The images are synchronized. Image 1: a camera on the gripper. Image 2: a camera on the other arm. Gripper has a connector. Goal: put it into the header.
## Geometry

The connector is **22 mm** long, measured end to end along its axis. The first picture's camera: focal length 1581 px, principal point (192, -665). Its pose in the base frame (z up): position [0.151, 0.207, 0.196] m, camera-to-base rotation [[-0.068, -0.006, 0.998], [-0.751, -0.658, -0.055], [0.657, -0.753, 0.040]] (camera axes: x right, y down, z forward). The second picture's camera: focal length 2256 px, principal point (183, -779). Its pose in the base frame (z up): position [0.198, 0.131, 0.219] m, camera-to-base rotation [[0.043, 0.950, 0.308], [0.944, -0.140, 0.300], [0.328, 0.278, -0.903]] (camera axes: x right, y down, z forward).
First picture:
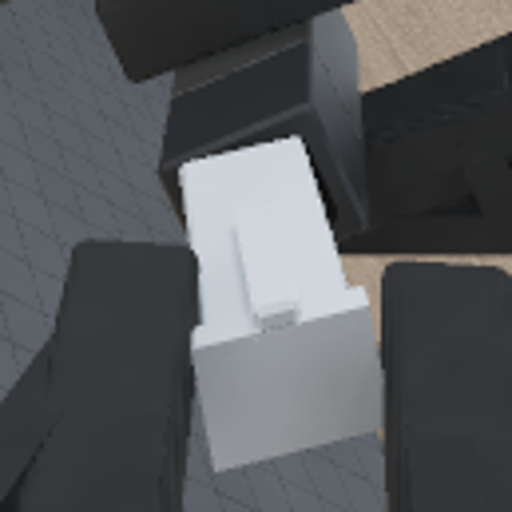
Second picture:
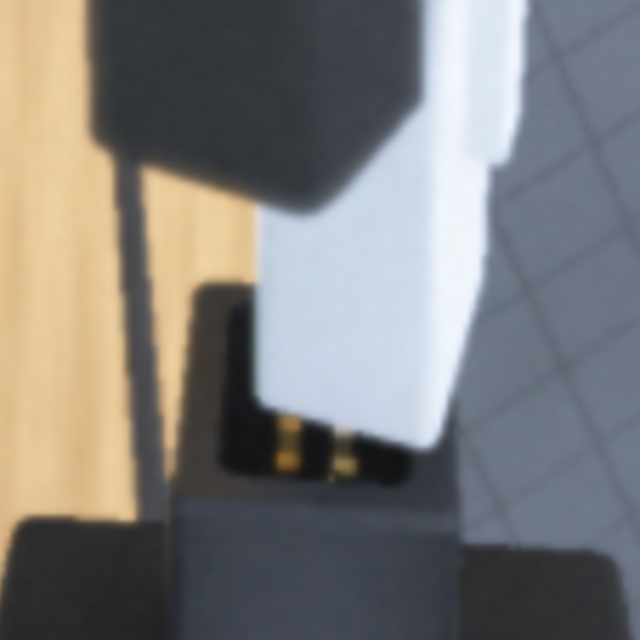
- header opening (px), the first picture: (262, 200)
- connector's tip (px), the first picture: (248, 193)
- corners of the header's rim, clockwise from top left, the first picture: (181, 181), (300, 130), (342, 219), (223, 269)
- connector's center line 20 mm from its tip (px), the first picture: (287, 365)
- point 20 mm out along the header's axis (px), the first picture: (251, 391)
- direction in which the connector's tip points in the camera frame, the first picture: [-0.08, 0.04, 1.00]
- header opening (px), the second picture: (317, 388)
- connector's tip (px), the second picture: (373, 335)
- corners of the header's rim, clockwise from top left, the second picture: (229, 299), (409, 310), (416, 488), (214, 475)
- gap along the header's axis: 2.3 mm
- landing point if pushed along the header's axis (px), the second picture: (372, 391)
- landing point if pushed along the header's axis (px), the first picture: (249, 175)
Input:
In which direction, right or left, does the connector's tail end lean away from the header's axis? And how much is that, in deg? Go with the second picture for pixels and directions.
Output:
0°
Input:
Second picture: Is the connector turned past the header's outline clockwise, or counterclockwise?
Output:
clockwise
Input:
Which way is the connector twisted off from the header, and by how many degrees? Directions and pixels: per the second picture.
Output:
Clockwise, 14°
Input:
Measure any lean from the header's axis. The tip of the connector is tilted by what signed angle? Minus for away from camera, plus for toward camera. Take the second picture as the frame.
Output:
-10°
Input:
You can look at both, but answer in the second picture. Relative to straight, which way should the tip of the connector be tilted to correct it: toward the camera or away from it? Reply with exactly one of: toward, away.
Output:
toward
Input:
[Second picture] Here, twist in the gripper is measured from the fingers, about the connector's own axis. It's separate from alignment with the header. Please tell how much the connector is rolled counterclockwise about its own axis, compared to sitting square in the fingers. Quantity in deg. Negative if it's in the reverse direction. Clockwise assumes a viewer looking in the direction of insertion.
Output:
13
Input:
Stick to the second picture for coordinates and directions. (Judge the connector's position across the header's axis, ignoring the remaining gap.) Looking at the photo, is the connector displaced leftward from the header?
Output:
No
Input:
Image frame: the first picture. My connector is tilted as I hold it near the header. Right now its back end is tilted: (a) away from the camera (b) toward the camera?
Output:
b
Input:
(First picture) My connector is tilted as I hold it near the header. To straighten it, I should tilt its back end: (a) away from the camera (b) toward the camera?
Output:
a
